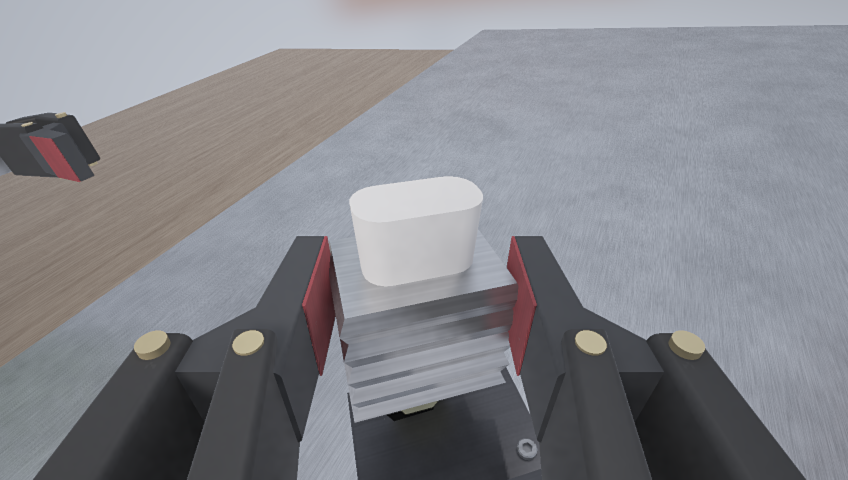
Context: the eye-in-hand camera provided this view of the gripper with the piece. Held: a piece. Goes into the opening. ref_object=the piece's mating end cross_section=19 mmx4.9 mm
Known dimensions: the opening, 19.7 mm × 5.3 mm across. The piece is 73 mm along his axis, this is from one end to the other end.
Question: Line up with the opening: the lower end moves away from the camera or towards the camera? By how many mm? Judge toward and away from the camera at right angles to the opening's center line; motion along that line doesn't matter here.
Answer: 0.6 mm away

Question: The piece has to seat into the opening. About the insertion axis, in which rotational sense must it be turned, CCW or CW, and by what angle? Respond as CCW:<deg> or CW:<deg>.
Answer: CW:2

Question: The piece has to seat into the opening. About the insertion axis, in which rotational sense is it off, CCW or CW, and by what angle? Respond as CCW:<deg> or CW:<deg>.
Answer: CCW:2

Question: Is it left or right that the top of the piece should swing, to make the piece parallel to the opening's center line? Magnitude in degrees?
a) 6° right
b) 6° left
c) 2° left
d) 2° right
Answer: b

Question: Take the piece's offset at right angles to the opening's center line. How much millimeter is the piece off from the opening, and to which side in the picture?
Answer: 2.0 mm to the right

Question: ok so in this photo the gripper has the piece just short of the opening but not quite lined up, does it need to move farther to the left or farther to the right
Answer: farther to the left

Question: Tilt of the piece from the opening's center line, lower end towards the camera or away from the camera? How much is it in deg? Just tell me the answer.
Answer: 1° towards

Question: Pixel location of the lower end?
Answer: (417, 405)

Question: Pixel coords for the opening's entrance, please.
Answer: (411, 407)

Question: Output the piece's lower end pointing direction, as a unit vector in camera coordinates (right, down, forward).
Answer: [0.00, 0.80, 0.60]

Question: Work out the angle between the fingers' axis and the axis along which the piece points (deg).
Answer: 90

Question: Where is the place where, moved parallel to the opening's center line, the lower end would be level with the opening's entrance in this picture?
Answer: (418, 408)

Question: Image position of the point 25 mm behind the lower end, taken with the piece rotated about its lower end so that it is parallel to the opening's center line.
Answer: (408, 356)

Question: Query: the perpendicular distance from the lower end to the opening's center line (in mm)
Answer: 2.1
